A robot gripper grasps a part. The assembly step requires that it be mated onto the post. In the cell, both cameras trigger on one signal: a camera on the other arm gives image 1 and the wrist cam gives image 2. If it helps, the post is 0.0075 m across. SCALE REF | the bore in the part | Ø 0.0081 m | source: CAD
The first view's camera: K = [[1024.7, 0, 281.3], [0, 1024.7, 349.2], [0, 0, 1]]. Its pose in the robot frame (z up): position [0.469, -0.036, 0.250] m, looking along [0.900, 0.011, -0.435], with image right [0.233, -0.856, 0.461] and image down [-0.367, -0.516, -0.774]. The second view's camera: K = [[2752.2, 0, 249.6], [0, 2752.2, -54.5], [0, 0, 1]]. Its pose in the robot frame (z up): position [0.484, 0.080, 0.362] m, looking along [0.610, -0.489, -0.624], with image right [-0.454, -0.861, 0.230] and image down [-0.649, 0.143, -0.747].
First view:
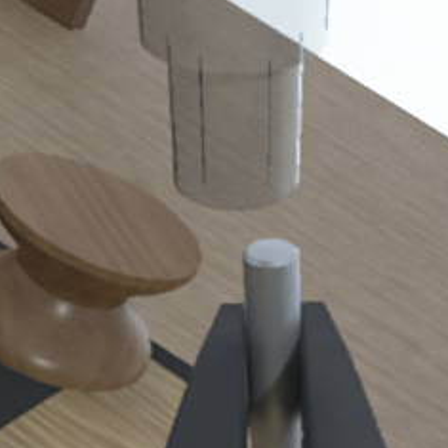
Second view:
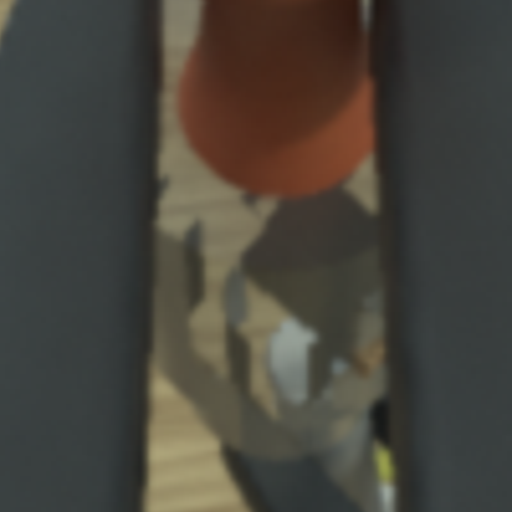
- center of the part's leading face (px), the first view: (236, 180)
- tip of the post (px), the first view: (270, 249)
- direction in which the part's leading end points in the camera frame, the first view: [-0.02, 0.79, 0.62]
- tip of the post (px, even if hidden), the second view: (309, 355)
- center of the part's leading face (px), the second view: (280, 361)
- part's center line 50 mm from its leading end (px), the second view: (281, 108)
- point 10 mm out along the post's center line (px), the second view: (299, 310)
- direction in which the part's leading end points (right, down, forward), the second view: [0.01, 0.44, 0.90]
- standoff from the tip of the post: 10.7 mm
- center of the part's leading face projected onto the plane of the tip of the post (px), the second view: (292, 408)
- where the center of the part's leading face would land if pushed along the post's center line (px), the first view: (239, 258)

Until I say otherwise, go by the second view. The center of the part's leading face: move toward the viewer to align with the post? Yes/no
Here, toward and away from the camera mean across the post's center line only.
no

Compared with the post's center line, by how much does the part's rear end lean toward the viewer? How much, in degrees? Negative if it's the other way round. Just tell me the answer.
+3.8

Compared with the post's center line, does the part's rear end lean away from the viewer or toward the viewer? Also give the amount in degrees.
toward, 3.8°

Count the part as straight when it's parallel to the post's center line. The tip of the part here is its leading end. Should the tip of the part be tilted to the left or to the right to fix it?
The tip should be tilted to the right.

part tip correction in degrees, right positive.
4.5

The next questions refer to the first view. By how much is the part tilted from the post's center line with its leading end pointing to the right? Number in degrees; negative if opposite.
-1.8

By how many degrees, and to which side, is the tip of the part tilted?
1.8° to the left
